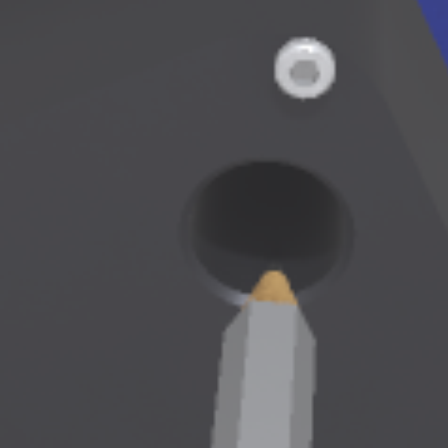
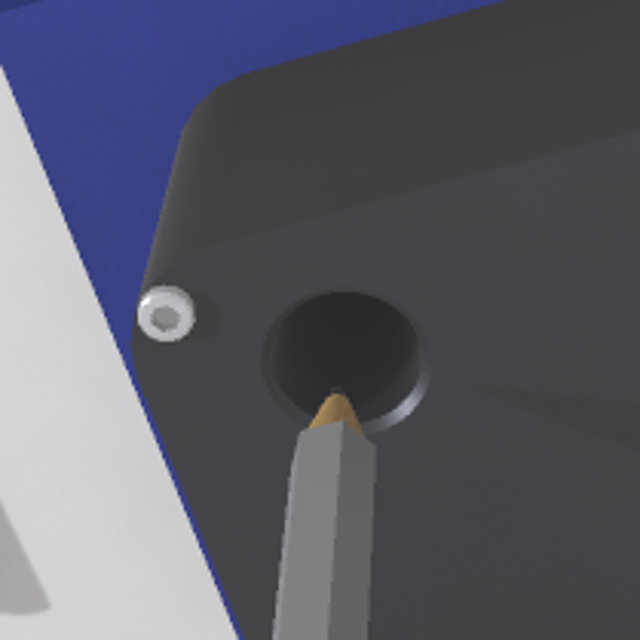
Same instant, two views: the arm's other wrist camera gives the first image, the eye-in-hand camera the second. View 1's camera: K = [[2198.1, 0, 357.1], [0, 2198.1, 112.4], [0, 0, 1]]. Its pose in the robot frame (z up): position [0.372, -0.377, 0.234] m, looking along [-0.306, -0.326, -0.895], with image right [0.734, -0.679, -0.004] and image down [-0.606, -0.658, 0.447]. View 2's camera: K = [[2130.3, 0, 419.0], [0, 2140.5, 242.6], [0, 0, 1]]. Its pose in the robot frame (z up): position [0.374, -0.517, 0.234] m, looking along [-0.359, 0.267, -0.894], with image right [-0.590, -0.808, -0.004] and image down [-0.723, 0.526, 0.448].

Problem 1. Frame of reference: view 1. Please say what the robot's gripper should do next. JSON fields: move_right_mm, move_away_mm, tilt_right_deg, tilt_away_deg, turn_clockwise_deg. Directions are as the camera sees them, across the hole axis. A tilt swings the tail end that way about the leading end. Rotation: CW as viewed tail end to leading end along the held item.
{"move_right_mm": -1.0, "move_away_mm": 0.7, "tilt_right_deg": 0, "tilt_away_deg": 0, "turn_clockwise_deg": 0}
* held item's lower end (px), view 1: (275, 265)
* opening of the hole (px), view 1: (266, 235)
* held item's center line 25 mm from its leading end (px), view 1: (263, 417)
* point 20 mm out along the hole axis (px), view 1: (257, 347)
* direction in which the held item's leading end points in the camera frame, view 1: [0.00, -0.45, 0.89]
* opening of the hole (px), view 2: (346, 363)
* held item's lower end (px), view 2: (338, 388)
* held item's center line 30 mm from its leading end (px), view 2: (324, 571)
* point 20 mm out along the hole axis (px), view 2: (338, 472)
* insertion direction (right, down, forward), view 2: [0.00, -0.45, 0.89]
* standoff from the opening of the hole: 6.9 mm
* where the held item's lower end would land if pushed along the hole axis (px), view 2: (341, 353)
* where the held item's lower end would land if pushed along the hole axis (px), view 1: (277, 229)
